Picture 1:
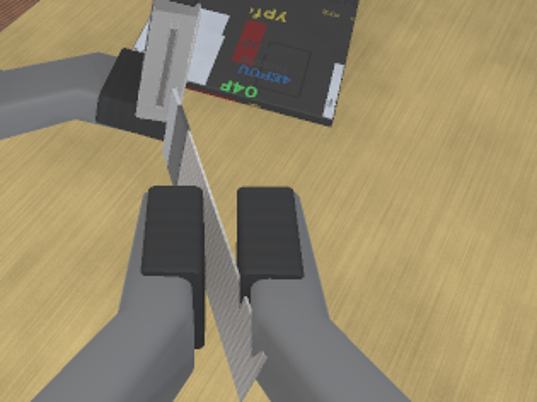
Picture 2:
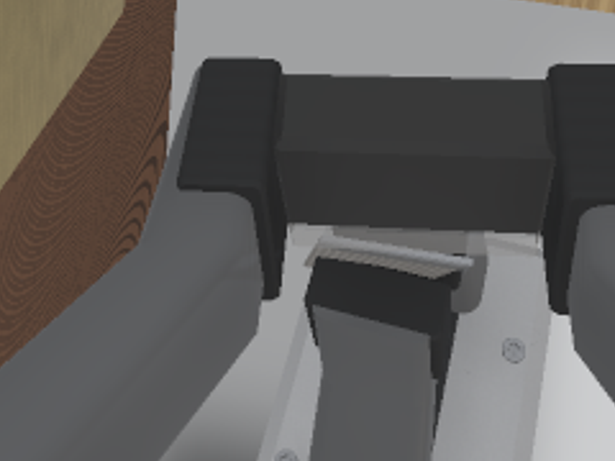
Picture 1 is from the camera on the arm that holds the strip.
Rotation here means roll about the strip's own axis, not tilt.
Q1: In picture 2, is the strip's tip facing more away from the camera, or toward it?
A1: Toward
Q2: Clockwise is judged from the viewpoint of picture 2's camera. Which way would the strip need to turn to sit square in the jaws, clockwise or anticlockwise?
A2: Clockwise
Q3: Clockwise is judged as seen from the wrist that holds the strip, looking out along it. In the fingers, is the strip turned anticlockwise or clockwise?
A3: Clockwise
